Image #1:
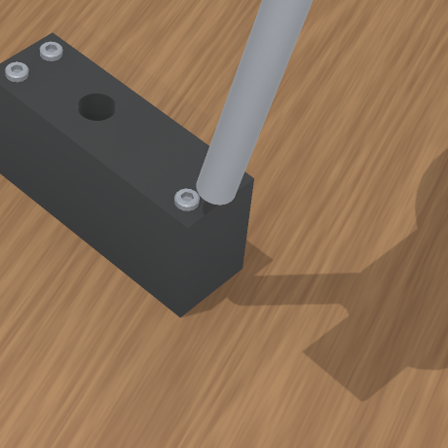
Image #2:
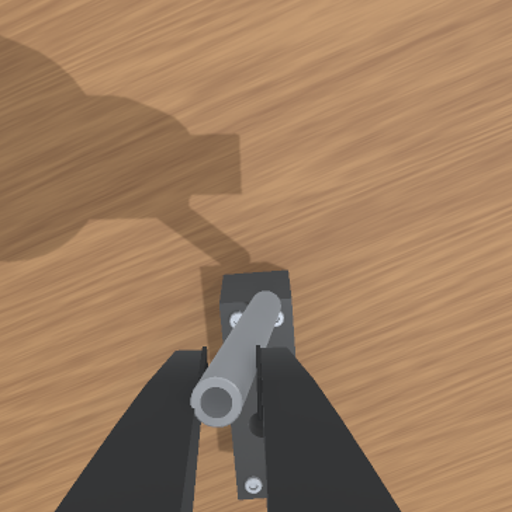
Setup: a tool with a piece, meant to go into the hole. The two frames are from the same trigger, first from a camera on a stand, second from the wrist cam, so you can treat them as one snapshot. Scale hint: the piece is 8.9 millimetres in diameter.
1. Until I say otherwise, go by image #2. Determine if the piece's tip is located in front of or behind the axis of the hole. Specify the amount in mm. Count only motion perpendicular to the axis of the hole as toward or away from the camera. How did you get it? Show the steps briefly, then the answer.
Image #2: leading end at (265, 306), hole at (263, 424)
Image #1: leading end at (216, 188), hole at (96, 106)
Let g be the gap along the axis, d the offset away from image #2's camera, and s the offset to the right in image #2
s ≈ 1.3 mm
In image #2 it looks -34.3 mm out along the axis: 0.43 g + 0.9 d = -34.3
In image #1 it looks -17.3 mm out along the axis: 0.72 g + 0.53 d - 0.45 s = -17.3
Solving: g = 7.5 mm, d = -41.7 mm
Final answer: In front, 41.7 mm

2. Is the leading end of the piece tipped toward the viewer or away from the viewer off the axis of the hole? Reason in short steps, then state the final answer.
If it were straight, the piece would be seen about 18° from end-on
It's seen about 10° from end-on
Its rear end leans 18 - 10 = 8° toward the viewer, so its leading end points away from the viewer
Final answer: Away

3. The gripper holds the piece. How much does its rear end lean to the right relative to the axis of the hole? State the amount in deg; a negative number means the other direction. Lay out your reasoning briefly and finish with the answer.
Leading end at (265, 306)
50 mm back along its center line: (249, 338)
If it were straight, that would be at (267, 370)
The difference has a component of 17.4 px to the left
At about 4.25 px/mm, that's 17.4 / 4.25 = 4.1 mm
Its rear end leans asin(4.1 / 50) = 5° that way, so its leading end points to the right
Final answer: -5

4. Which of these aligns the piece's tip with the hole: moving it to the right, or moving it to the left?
Left
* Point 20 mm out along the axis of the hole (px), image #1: (97, 42)
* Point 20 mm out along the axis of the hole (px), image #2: (263, 454)
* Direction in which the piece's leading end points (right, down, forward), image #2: [0.09, -0.18, 0.98]
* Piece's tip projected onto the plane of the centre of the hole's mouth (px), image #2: (265, 298)
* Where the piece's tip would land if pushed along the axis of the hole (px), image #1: (213, 211)

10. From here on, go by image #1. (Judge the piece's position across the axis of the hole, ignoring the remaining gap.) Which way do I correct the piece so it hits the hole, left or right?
left

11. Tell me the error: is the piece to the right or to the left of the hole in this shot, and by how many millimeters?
To the right, 27.7 millimeters
